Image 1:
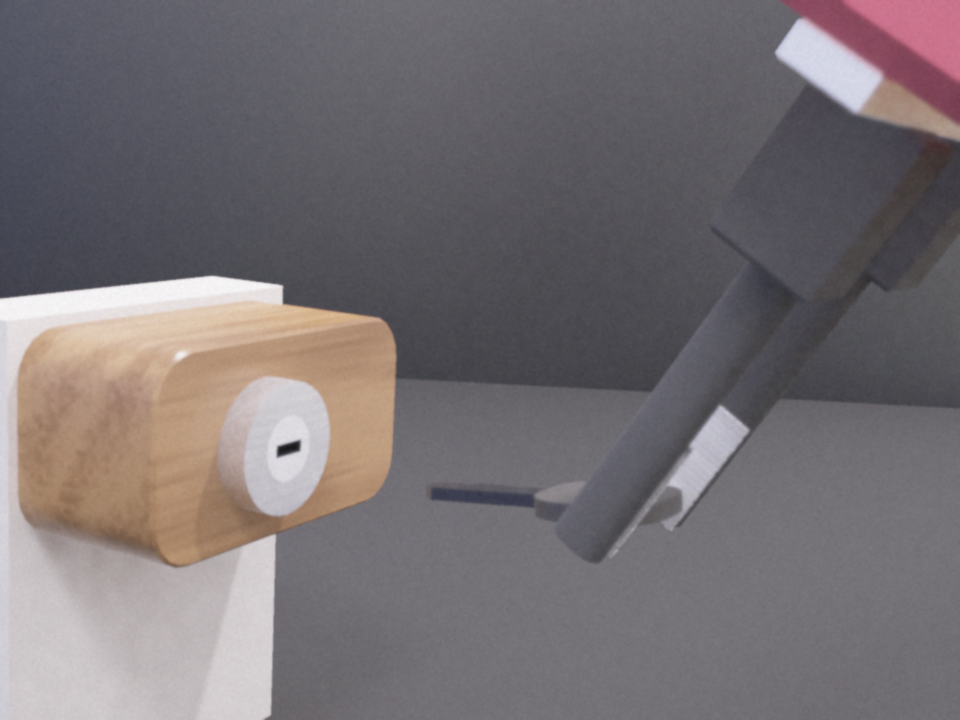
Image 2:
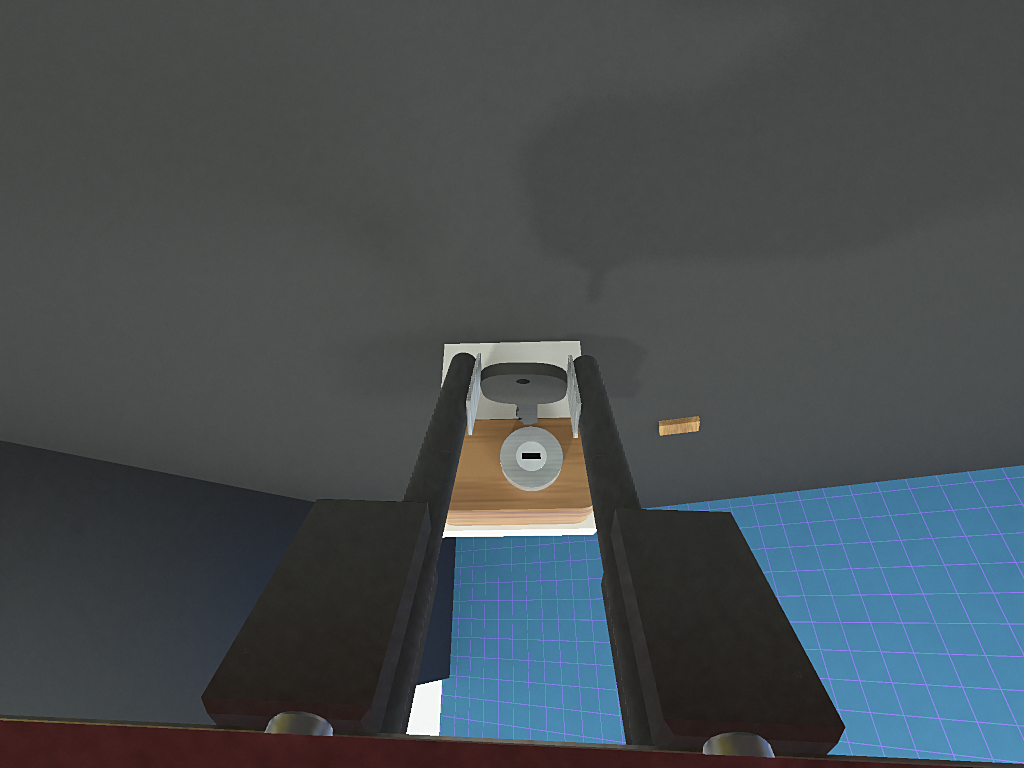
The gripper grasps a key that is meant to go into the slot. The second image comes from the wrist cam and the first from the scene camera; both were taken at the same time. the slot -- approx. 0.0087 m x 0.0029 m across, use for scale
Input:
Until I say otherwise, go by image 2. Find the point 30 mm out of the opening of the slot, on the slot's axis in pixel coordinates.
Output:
[532, 433]
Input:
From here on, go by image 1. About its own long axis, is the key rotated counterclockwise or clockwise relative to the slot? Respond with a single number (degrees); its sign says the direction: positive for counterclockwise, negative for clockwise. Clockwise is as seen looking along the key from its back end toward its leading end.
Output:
-2.7
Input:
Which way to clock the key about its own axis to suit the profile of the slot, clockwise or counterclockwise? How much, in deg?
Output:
2.7° counterclockwise
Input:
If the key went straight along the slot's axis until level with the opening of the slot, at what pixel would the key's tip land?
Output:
[294, 460]
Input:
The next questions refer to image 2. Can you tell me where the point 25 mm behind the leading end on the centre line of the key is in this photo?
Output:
[525, 401]
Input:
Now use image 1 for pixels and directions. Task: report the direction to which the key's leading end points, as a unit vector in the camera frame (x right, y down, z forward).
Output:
[-0.88, -0.02, 0.48]
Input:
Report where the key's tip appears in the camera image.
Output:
[429, 489]
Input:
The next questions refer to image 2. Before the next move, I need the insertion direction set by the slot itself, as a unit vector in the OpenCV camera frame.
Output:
[0.03, 0.46, 0.89]
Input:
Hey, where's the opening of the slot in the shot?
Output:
[531, 455]
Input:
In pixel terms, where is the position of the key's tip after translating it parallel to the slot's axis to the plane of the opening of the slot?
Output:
[526, 449]
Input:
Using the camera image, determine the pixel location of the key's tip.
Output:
[526, 421]
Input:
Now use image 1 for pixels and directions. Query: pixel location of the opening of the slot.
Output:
[288, 448]
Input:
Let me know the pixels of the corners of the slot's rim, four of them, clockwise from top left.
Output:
[276, 445], [301, 438], [300, 451], [275, 458]
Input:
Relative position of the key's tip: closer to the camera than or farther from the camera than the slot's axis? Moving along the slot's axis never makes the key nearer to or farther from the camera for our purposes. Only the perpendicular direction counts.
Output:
Farther
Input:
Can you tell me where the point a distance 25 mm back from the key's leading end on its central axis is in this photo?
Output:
[537, 497]
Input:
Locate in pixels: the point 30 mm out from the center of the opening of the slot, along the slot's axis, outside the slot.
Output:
[403, 472]
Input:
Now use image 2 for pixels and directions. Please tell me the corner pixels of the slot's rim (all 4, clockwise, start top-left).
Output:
[522, 453], [540, 452], [540, 458], [522, 459]
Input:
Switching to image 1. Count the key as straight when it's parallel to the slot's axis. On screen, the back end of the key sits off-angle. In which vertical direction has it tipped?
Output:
Up
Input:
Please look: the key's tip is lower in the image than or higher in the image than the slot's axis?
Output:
Lower
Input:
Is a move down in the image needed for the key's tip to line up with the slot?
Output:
No
